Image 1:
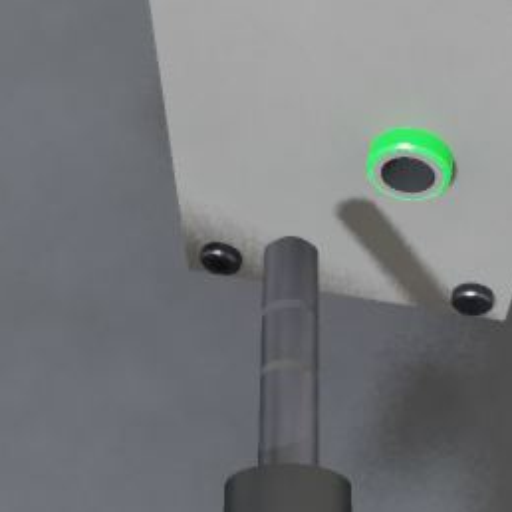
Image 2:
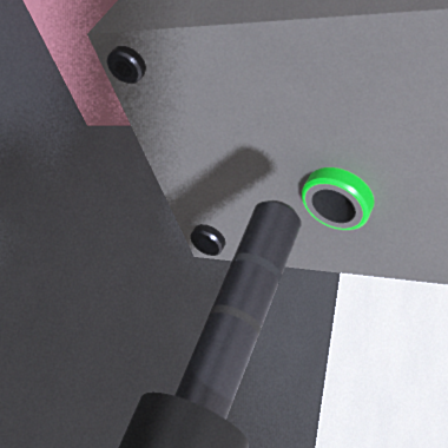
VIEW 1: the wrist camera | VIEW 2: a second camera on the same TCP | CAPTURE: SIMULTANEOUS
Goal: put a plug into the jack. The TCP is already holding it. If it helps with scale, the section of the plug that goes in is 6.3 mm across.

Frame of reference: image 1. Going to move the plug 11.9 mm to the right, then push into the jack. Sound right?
No. Tilt the plug's tail end 10 degrees to the left, pivoting on its leading end. Then make that move, and guide it straight in.
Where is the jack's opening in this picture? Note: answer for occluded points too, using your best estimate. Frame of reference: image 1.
[408, 175]
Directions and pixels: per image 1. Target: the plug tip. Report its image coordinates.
[290, 247]
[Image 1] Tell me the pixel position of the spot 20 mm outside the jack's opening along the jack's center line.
[383, 314]
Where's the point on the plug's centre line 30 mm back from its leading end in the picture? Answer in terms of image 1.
[287, 488]
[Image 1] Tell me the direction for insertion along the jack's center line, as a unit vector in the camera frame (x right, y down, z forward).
[0.18, -0.89, 0.43]
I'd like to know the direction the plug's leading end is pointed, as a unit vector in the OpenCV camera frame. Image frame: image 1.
[0.01, -0.90, 0.43]
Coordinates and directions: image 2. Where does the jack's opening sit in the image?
[333, 206]
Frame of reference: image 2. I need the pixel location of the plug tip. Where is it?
[280, 210]
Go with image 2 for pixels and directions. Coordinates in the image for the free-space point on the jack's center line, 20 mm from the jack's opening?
[282, 308]
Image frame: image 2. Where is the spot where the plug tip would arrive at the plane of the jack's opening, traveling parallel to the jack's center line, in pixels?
[317, 143]
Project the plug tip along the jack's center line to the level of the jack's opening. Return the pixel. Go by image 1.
[311, 155]
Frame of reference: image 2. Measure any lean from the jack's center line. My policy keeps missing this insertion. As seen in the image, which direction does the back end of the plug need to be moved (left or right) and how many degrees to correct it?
Left, 6 degrees
